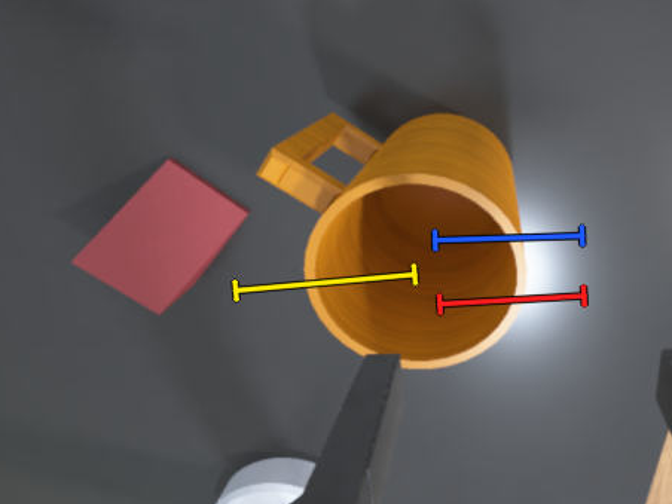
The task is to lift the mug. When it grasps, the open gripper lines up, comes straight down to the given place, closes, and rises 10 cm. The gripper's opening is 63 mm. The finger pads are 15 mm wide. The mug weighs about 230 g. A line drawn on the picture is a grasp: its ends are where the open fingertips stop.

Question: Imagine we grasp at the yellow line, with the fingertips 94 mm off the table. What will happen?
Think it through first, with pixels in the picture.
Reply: Open fingertips: (235, 290) and (414, 274)
Way in: clear.
The fingers overlap it by 2 mm from their tips.
Width at the pads: 4 mm
Once gripped, the pads press on it about 5° from head-on.
Weight: about 230 g
Center of mass: (424, 205), 32 mm horizontally from the middle of where it's gripped
The pads can hold that.
Answer: It's held firmly, and lifts cleanly.
